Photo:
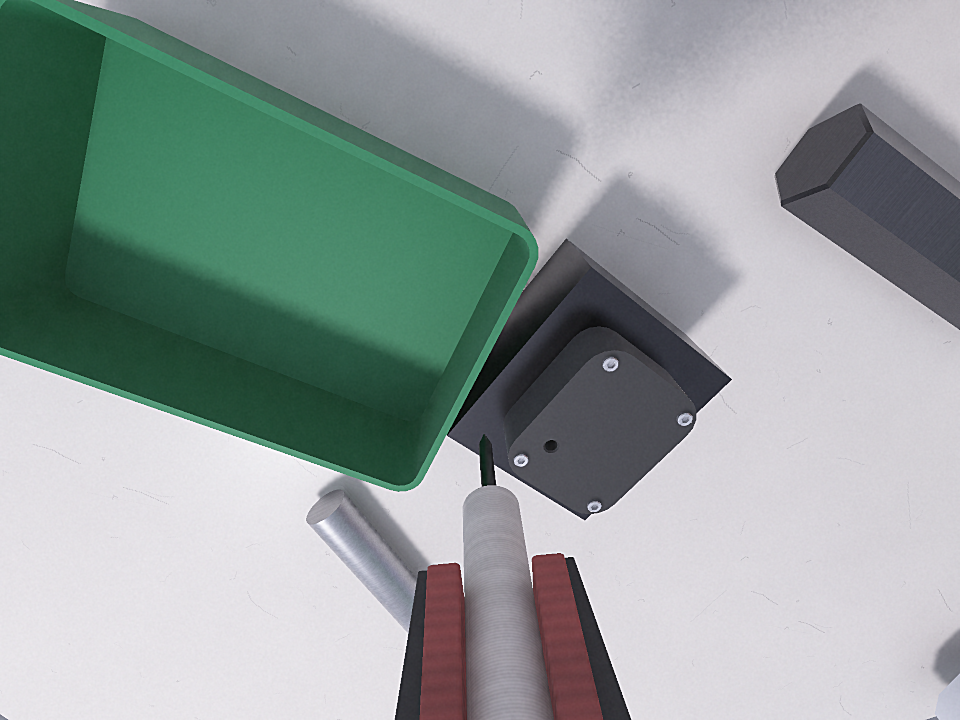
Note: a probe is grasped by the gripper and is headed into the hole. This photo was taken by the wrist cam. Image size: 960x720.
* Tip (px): (484, 434)
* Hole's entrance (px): (551, 446)
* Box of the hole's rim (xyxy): [544, 440, 557, 451]
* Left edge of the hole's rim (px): (545, 447)
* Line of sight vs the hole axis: 35 deg
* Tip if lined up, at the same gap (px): (568, 506)
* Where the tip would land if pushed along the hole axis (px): (479, 382)

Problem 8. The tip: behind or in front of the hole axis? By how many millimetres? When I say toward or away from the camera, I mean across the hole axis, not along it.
In front, 25.9 mm

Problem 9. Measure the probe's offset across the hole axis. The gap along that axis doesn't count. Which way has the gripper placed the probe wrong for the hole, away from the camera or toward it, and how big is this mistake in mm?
Toward the camera, 25.9 mm.

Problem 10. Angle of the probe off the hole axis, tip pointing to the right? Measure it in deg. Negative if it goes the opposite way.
0

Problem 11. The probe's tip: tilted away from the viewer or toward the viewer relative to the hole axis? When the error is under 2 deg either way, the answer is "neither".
neither
